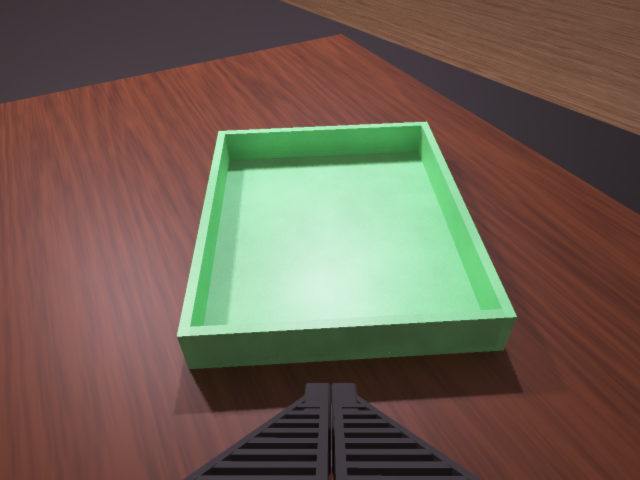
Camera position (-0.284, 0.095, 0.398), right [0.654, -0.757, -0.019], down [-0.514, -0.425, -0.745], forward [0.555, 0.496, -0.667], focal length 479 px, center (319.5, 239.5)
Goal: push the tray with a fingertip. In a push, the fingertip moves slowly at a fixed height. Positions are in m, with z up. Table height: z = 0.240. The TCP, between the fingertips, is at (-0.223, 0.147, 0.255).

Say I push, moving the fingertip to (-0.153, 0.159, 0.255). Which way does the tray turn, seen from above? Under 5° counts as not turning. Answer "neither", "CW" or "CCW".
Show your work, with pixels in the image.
The push goes from (331, 402) to (416, 267).
In the image, it goes mostly up.
The center of mass is at (333, 226). Projected to the push's height, it's at (333, 210).
The push's line passes right of the center of mass.
Pushing up, right of the center of mass, turns it counterclockwise.
Answer: CCW

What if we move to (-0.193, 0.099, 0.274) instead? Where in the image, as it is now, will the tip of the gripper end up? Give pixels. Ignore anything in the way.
(528, 395)

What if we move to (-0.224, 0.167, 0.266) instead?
(280, 351)
